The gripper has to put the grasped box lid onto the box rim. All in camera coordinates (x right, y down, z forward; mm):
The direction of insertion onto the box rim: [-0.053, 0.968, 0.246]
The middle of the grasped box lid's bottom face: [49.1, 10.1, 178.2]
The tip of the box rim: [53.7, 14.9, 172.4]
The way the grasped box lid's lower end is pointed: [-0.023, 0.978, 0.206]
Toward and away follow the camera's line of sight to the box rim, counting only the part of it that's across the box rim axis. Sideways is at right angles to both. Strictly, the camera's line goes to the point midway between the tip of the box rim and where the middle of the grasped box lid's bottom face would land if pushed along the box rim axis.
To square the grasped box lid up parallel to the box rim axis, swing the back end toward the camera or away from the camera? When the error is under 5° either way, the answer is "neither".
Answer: neither
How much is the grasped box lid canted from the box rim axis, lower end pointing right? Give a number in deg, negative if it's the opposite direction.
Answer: +2
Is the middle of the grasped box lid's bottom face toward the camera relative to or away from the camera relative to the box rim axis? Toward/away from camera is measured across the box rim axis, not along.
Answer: away
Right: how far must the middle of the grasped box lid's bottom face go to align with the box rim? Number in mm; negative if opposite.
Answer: +6.7
